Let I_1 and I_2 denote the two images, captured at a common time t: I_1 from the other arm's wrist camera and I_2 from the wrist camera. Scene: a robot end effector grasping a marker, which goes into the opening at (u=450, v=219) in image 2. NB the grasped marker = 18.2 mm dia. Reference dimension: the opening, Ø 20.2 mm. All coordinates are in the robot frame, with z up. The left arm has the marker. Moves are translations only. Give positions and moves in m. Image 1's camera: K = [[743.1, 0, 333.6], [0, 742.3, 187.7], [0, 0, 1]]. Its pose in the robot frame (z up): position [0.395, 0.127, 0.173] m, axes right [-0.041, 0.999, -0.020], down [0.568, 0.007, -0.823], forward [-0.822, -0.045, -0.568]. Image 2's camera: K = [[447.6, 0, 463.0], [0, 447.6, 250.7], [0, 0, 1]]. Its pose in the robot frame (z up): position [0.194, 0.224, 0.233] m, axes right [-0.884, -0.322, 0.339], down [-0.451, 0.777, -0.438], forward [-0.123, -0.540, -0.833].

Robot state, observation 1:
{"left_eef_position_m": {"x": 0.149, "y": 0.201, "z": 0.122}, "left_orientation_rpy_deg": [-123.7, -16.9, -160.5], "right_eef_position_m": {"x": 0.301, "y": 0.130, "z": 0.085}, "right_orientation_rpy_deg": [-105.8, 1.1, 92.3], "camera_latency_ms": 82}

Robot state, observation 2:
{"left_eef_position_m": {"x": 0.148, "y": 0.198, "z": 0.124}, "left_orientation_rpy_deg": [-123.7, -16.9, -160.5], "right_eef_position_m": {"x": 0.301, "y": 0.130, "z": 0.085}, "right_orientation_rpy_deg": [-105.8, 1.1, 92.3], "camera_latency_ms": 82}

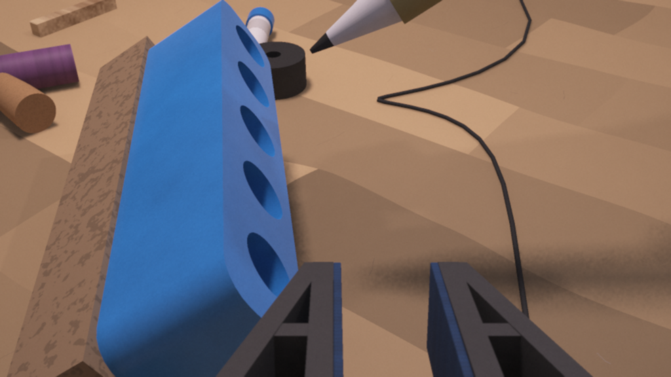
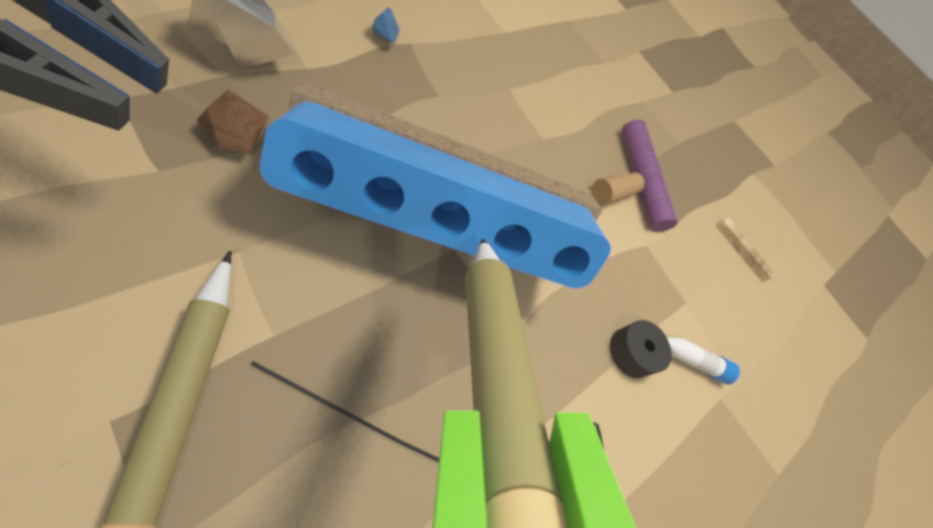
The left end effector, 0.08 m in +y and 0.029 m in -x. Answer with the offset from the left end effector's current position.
{"x": -0.029, "y": 0.080, "z": 0.000}

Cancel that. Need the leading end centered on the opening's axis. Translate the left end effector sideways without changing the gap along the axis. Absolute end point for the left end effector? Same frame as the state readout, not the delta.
{"x": 0.160, "y": 0.204, "z": 0.117}
